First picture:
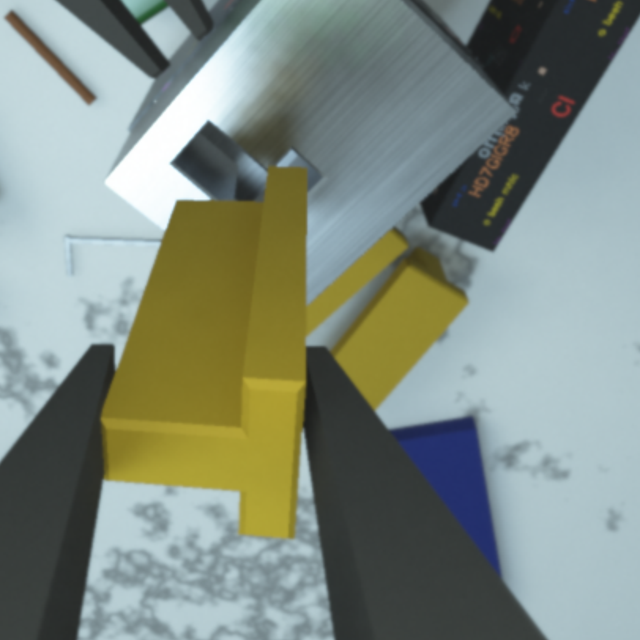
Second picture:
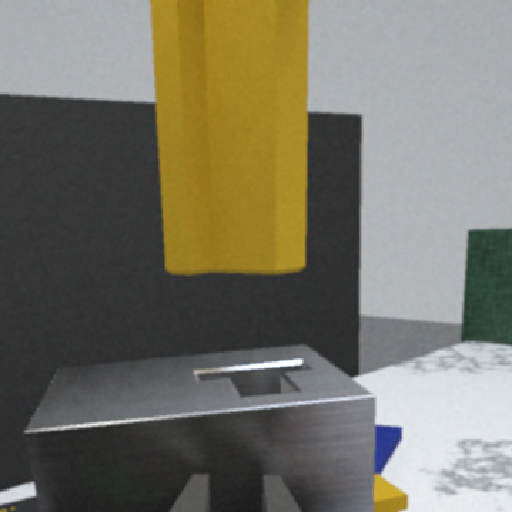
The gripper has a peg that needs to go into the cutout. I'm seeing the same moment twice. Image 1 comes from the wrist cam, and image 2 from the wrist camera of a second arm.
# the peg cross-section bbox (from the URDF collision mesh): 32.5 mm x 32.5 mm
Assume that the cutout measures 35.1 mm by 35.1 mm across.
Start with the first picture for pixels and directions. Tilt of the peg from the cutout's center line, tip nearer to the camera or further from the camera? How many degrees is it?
nearer, 2°

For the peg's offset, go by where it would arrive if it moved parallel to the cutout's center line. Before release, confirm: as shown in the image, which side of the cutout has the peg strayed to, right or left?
Right

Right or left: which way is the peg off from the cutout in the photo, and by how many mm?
Right, 2.3 mm

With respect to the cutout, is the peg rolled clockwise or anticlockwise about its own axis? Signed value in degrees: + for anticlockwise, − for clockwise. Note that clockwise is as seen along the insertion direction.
+40

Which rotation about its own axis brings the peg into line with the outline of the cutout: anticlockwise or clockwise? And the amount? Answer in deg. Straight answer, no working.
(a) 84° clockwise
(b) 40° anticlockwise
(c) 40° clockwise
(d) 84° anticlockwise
c

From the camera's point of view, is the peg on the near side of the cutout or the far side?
The near side.

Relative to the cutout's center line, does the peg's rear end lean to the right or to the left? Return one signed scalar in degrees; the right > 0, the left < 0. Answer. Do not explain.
-1
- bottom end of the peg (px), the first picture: [239, 223]
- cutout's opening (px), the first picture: [236, 182]
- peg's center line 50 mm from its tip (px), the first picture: [222, 322]
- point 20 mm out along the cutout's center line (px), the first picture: [232, 208]
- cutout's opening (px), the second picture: [258, 378]
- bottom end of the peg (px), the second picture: [245, 271]
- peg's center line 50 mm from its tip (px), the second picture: [242, 75]
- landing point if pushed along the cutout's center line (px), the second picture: [250, 378]
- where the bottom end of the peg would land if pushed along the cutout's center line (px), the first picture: [244, 180]

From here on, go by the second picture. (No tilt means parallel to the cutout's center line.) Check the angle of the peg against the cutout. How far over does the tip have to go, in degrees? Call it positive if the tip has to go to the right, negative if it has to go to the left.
+2°
